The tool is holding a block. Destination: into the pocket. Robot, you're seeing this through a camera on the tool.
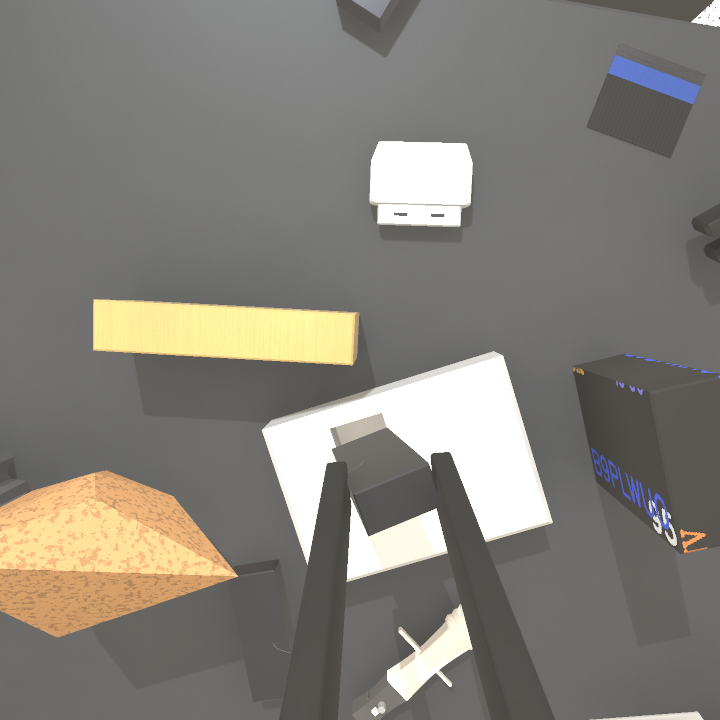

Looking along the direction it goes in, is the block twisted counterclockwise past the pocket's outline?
Yes.

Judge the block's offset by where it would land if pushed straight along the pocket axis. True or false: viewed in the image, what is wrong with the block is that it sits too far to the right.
True

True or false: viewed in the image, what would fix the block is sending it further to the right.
False

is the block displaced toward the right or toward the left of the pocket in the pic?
toward the right

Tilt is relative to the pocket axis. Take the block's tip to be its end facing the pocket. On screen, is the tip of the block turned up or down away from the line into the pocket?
down

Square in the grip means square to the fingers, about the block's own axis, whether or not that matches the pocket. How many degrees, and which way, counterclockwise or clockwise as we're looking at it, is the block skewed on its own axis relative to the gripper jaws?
15 degrees counterclockwise

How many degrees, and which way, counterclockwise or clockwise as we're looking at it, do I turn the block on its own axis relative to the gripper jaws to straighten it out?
15 degrees clockwise

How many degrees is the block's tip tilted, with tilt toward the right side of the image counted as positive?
-11°

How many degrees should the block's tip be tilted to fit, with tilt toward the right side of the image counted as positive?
11°

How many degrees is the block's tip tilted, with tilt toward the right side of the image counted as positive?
-11°
